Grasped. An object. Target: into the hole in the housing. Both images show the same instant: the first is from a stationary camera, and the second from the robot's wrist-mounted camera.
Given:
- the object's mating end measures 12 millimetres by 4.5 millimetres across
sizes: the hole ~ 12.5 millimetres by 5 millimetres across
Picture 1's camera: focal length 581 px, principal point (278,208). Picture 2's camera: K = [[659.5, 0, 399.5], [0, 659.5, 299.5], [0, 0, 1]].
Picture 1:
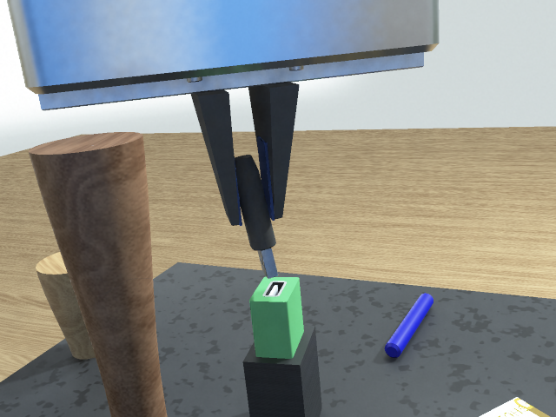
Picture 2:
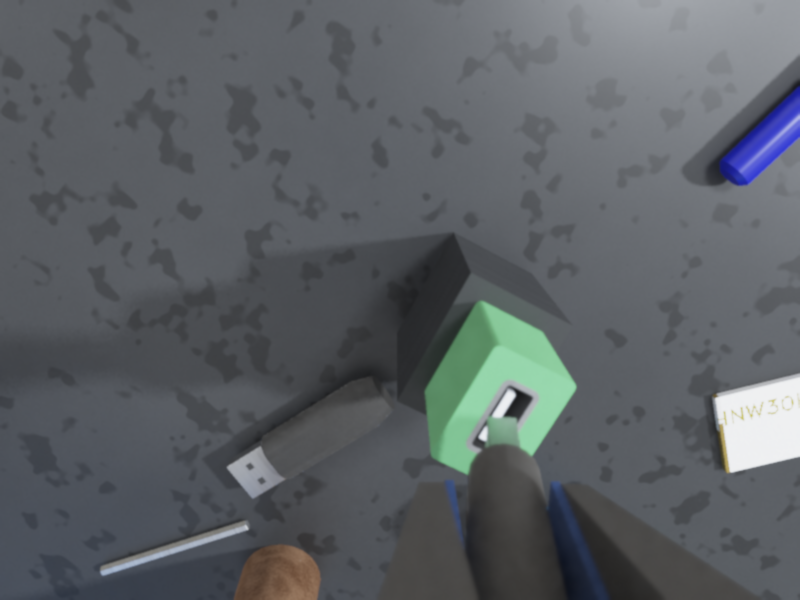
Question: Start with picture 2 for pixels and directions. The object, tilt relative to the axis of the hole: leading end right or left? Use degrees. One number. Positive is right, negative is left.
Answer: 5
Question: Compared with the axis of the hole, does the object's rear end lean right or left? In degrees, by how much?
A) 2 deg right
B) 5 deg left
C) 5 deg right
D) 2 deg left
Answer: B
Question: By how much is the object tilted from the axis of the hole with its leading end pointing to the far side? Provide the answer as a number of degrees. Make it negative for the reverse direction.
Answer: 7
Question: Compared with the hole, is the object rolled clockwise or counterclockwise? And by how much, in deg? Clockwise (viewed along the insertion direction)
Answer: Counterclockwise, 27 deg
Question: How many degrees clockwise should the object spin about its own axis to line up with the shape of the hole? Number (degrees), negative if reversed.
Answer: 27
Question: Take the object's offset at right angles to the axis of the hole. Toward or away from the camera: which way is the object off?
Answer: Away from the camera
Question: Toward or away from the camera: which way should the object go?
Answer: Toward the camera
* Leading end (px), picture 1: (270,273)
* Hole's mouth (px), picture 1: (275,288)
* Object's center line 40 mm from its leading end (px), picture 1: (246,176)
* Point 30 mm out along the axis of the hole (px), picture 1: (267,218)
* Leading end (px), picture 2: (499,452)
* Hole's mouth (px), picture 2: (502,420)
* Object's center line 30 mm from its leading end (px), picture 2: (509,566)
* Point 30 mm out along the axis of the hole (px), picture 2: (539,533)
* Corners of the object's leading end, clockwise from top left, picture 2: (487,415), (516,417), (512,489), (483,487)
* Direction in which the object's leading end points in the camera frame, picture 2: [0.11, -0.20, 0.97]
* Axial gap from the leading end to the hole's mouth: 7.7 mm
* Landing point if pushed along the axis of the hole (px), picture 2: (492,429)
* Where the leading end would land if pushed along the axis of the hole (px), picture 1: (272,290)
